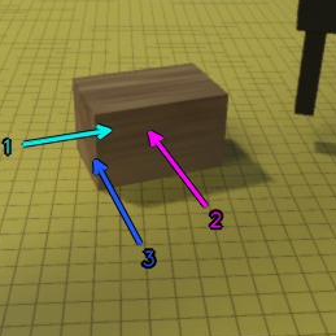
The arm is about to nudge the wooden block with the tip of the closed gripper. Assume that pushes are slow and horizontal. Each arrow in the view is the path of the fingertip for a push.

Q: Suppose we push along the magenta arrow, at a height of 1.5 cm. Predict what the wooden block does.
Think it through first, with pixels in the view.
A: The push goes from [205, 205] to [150, 133].
In the view, it goes mostly up.
The center of mass is at [148, 122]. Projected to the push's height, it's at [148, 130].
The push's line passes through the center of mass.
Pushing up, through the center of mass, slides it with almost no turn.
Answer: It slides along with almost no turn.
